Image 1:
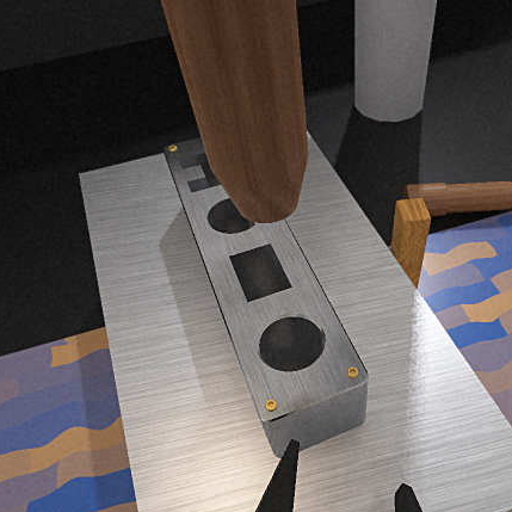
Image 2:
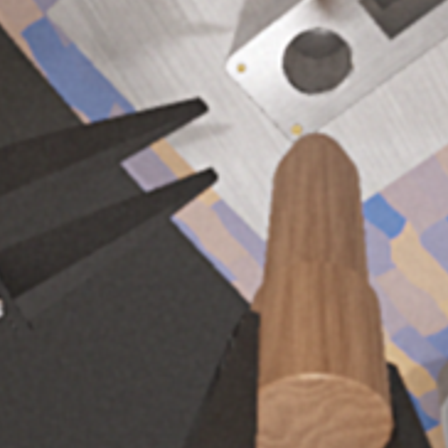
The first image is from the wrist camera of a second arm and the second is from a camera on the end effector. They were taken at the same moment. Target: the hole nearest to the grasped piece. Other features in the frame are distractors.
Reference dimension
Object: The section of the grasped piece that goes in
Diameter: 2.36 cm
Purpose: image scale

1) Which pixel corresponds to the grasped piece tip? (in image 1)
x=267, y=202

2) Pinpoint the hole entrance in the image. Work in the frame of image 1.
x=291, y=341

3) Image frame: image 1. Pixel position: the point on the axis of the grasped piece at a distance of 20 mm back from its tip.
x=254, y=133

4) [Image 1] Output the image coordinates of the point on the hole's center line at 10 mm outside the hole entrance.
x=288, y=326

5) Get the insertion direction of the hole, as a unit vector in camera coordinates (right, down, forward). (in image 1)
[0.00, 0.57, 0.82]

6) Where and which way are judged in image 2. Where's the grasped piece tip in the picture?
x=316, y=157

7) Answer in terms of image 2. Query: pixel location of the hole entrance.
x=317, y=62

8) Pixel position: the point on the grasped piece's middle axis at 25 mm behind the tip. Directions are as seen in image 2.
x=316, y=203

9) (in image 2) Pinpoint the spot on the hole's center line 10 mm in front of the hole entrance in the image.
x=317, y=73

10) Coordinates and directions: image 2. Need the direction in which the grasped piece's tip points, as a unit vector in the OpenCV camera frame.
[0.00, -0.41, 0.91]

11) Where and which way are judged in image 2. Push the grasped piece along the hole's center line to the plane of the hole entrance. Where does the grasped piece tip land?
x=316, y=66

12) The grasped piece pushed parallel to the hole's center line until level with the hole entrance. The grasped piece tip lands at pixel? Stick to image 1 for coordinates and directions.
x=293, y=342

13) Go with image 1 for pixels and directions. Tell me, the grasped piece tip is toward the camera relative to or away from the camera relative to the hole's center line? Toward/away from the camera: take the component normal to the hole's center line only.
Toward

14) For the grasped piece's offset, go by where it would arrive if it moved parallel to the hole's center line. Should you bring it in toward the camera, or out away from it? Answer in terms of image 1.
Out away from it

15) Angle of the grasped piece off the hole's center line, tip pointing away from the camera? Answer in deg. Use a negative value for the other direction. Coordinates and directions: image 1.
0.1
